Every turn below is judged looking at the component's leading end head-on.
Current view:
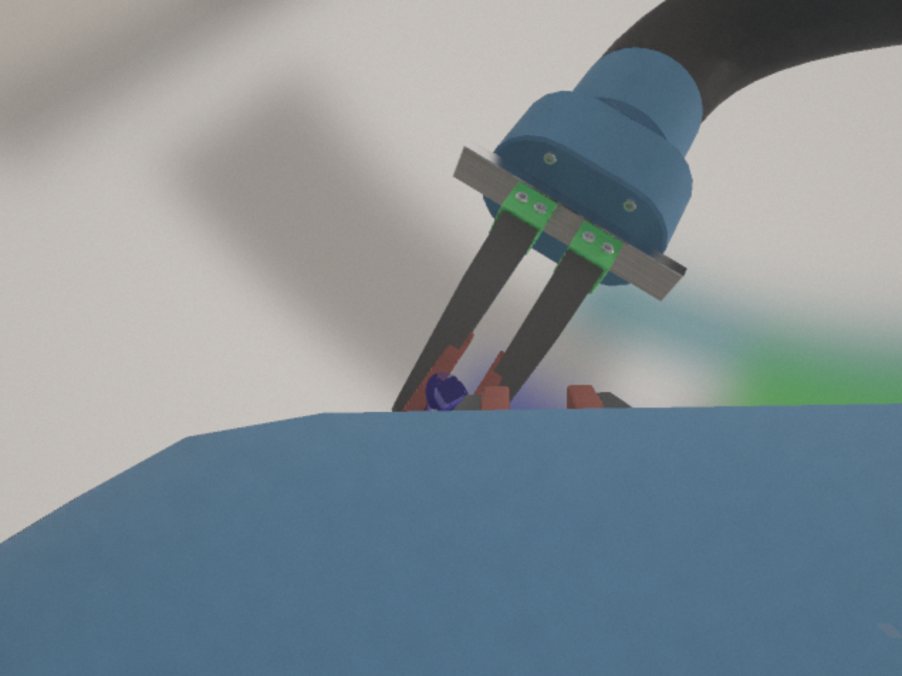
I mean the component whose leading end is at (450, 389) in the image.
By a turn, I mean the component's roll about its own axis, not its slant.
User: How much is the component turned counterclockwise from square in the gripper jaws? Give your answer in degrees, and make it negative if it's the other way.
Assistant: -28
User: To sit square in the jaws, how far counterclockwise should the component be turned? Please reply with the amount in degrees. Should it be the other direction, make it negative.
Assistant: 28
